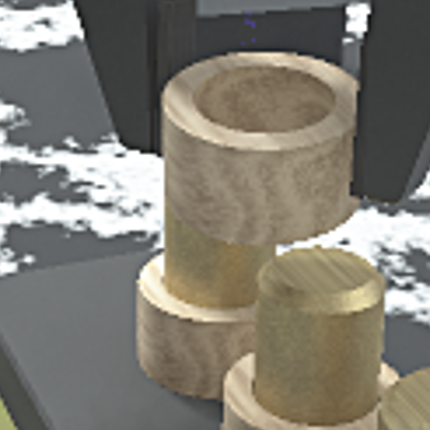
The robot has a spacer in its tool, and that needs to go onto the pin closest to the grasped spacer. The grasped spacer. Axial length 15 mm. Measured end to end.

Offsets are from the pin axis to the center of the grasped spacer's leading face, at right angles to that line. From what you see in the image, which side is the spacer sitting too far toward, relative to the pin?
The left
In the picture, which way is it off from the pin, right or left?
left
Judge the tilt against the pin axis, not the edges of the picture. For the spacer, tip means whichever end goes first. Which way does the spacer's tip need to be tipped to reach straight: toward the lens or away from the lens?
Toward the lens, by 7°.
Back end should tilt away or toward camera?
away
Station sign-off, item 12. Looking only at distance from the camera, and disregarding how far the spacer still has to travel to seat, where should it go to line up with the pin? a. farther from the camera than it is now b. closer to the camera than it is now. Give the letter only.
a
